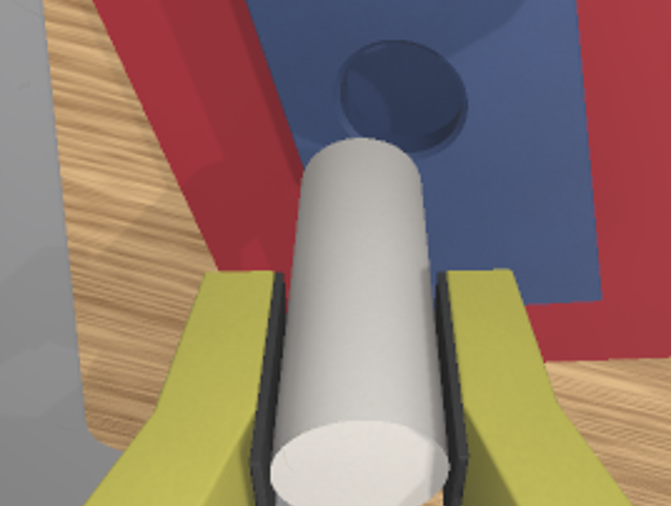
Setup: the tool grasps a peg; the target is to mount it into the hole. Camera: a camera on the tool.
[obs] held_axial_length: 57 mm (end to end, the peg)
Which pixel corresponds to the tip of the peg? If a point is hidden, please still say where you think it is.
[361, 187]
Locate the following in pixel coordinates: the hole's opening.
[399, 103]
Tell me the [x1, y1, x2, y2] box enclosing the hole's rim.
[339, 45, 461, 156]
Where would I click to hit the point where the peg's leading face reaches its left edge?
[302, 175]
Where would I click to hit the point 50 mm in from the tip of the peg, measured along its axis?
[360, 426]
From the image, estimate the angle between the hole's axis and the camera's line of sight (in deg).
30°
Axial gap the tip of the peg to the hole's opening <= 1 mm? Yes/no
No
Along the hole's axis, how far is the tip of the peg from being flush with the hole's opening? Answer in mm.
13 mm
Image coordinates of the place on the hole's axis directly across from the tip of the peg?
[388, 139]
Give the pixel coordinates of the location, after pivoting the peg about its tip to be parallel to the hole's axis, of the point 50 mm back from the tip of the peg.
[283, 416]
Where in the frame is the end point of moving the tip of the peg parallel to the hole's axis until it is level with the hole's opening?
[374, 150]
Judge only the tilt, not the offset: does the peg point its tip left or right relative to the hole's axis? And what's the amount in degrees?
Left, 11°
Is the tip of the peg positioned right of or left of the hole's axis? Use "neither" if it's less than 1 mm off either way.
Left
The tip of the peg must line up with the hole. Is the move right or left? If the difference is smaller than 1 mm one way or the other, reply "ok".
Right
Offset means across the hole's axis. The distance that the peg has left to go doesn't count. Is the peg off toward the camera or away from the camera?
away from the camera
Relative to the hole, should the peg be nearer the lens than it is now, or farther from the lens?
Nearer
